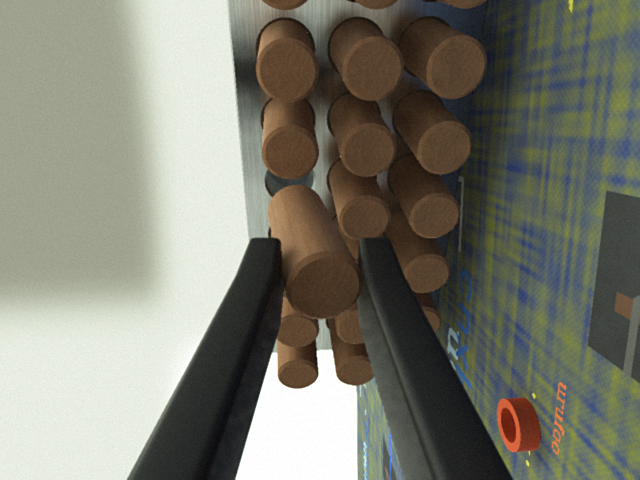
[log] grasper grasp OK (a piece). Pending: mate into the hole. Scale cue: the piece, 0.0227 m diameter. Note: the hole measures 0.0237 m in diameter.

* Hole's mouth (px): (290, 181)
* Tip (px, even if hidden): (295, 210)
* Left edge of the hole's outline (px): (267, 182)
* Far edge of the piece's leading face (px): (297, 232)
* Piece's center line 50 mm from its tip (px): (317, 268)
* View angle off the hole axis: 25 degrees
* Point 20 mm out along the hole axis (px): (291, 198)
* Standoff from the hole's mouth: 51 mm
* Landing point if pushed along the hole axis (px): (291, 162)
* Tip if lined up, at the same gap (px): (293, 232)
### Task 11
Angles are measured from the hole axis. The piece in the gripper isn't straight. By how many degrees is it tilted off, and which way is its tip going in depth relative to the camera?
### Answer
7°, tip away from the camera
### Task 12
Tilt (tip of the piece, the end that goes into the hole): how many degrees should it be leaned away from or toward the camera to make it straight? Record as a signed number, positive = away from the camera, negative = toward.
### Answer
-7°
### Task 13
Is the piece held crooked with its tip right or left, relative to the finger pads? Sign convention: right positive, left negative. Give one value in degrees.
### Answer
-11
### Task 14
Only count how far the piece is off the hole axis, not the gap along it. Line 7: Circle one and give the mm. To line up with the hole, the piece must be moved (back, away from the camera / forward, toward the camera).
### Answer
Back, away from the camera, 10 mm
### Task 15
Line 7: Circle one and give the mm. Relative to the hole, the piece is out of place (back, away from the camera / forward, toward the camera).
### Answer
Forward, toward the camera, 10 mm
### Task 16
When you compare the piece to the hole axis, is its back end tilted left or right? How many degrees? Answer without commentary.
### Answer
Right, 6 degrees
